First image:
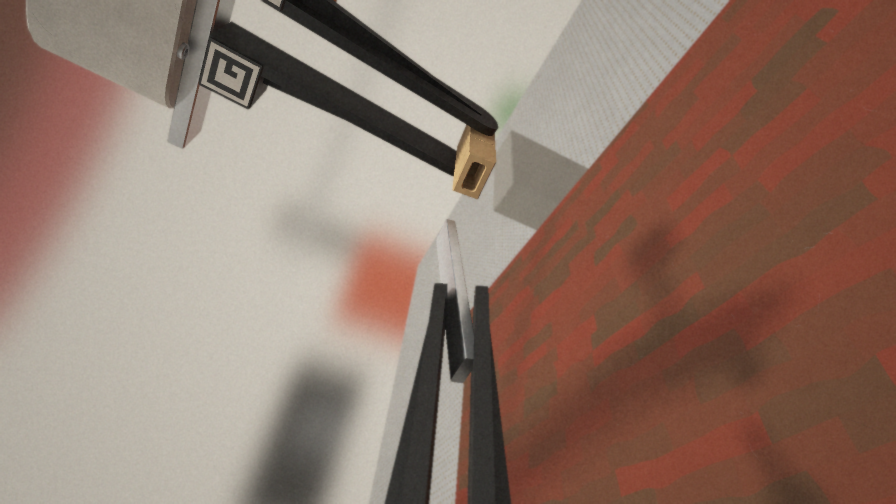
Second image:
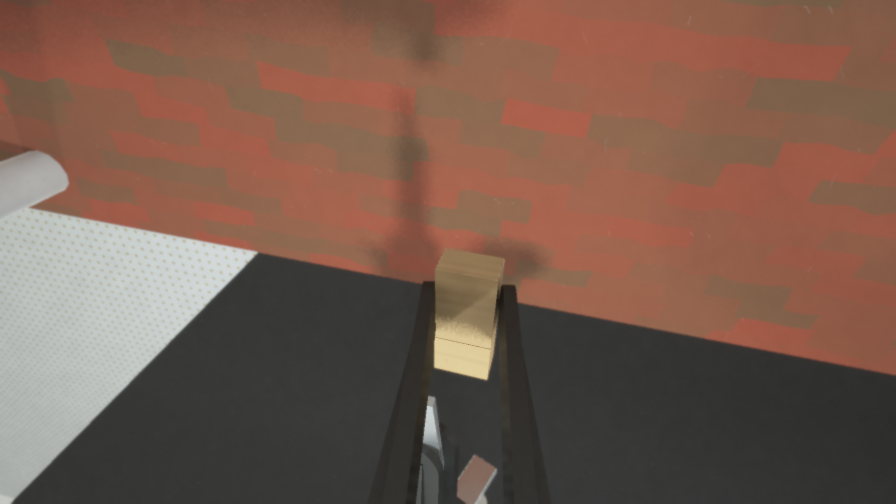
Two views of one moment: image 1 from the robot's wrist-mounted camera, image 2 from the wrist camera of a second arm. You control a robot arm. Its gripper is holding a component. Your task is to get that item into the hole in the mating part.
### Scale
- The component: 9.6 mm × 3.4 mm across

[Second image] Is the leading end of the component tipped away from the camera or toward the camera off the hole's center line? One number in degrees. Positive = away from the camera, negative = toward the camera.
-8

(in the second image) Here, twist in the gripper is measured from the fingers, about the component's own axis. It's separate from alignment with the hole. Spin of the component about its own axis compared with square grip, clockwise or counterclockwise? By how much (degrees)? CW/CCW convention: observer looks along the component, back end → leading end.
clockwise, 20°

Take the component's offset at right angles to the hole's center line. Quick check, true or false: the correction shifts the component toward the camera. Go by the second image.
False

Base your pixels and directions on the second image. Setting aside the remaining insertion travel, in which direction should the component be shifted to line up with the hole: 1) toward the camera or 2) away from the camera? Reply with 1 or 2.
2

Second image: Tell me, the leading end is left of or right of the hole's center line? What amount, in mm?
left, 13.8 mm

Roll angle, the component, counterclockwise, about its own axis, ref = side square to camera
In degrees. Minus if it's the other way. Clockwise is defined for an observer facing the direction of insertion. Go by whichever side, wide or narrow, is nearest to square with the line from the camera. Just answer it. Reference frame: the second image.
+27

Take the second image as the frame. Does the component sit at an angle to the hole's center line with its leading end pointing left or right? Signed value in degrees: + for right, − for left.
-4
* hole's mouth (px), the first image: (473, 177)
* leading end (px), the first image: (445, 231)
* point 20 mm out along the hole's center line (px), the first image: (472, 208)
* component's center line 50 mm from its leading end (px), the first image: (461, 354)
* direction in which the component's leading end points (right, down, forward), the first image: [-0.08, -0.64, 0.77]
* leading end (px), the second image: (420, 399)
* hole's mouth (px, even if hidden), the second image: (464, 361)
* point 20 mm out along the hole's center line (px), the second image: (461, 402)
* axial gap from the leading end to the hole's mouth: 17.8 mm
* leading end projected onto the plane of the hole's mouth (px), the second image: (419, 362)
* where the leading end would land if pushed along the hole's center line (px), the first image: (449, 202)

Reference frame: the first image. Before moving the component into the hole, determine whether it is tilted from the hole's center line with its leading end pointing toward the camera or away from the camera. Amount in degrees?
toward, 1°
